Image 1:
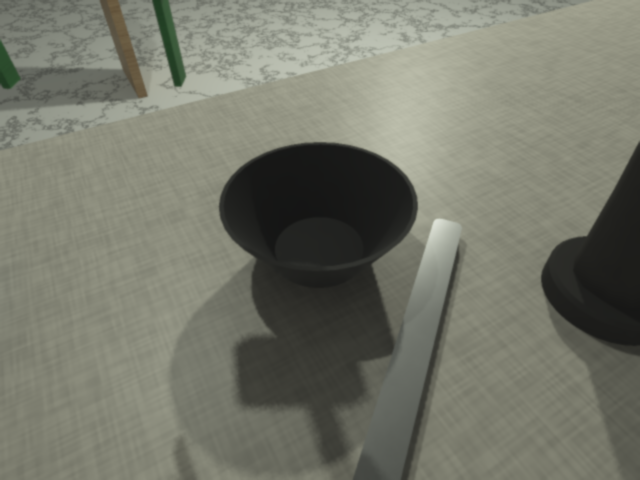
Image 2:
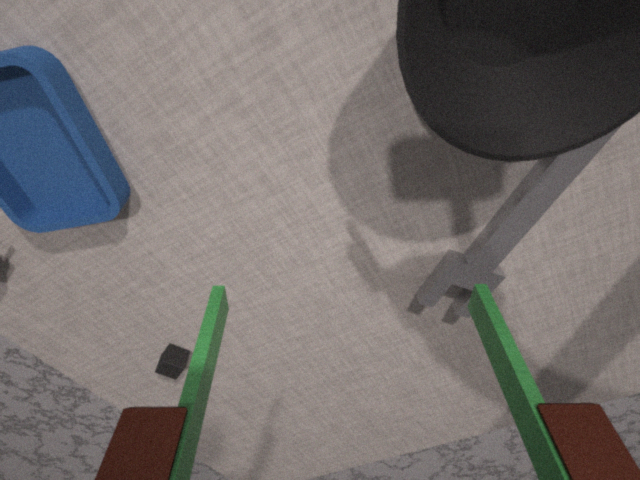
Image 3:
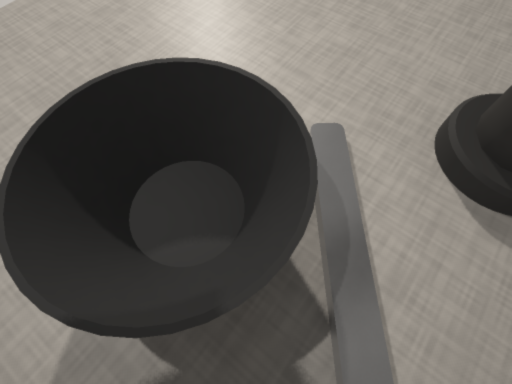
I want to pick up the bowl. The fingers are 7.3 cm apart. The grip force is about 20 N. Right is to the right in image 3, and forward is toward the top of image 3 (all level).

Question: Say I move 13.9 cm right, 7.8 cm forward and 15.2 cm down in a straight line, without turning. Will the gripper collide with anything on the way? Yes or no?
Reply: Yes
